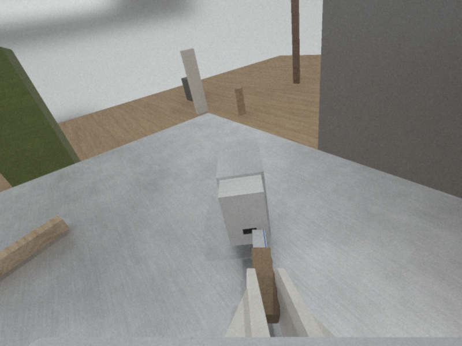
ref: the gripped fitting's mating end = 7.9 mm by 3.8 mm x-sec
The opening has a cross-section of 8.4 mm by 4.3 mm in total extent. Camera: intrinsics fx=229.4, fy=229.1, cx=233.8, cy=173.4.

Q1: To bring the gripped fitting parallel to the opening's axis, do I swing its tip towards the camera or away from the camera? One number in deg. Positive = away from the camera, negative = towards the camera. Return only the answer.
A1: 0
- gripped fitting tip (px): (258, 231)
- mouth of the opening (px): (249, 231)
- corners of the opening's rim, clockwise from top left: (242, 229), (256, 228), (256, 232), (243, 234)
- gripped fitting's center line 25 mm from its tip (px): (262, 266)
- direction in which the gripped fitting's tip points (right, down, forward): [0.00, -0.55, 0.84]
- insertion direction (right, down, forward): [0.00, -0.55, 0.84]
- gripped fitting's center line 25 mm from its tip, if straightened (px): (262, 266)
